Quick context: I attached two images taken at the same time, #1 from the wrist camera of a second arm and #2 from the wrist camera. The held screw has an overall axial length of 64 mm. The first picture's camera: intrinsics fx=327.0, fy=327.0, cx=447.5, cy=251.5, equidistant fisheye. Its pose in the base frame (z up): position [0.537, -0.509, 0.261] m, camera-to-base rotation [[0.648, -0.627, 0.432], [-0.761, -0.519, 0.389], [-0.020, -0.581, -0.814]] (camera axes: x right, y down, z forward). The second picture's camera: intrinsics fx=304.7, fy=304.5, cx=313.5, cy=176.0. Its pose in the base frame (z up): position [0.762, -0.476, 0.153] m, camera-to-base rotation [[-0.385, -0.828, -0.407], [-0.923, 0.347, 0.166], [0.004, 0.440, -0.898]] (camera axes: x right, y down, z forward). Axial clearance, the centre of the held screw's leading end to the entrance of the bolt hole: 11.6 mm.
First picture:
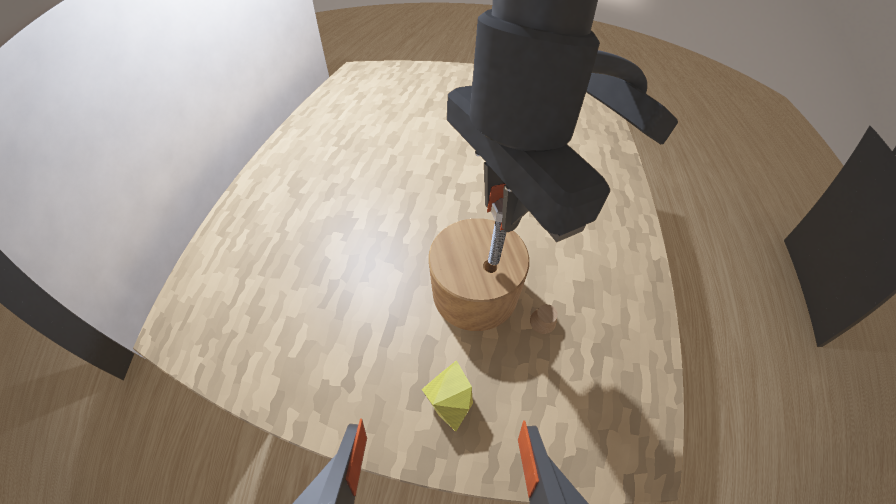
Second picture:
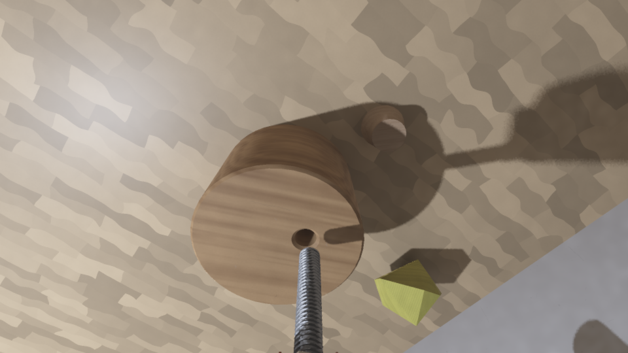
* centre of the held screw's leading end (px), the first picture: (493, 260)
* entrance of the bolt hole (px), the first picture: (491, 266)
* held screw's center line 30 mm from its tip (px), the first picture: (498, 237)
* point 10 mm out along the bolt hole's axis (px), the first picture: (492, 259)
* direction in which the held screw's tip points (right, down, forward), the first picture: [-0.01, 0.60, 0.80]
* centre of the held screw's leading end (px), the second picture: (309, 255)
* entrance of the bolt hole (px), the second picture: (305, 239)
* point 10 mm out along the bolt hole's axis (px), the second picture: (305, 252)
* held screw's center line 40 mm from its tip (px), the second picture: (308, 326)
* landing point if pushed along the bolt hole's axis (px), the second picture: (309, 239)
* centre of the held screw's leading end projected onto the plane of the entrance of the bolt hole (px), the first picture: (492, 268)
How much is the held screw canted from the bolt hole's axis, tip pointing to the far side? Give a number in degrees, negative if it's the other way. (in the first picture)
-1
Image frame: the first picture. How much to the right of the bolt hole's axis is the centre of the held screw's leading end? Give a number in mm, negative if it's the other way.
+1
